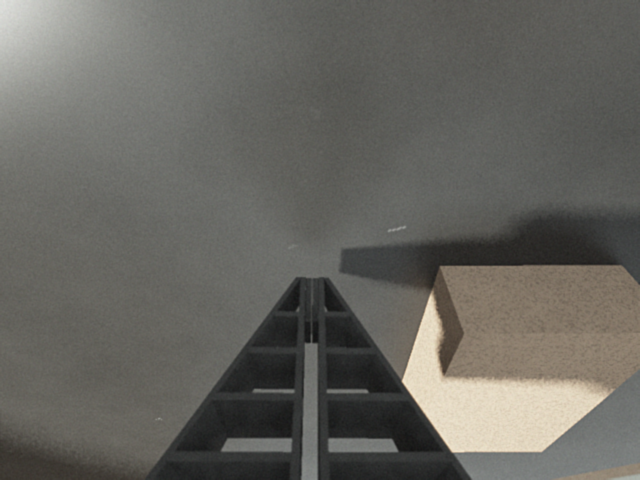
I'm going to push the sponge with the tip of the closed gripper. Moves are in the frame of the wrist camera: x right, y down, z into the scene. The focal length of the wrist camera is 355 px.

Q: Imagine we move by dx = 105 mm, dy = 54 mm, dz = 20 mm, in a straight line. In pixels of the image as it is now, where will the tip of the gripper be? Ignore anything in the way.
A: (582, 420)

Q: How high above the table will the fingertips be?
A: 36 mm

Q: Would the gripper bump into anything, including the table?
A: Yes.

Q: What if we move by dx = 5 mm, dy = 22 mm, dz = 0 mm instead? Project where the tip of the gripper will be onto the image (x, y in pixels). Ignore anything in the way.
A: (327, 355)
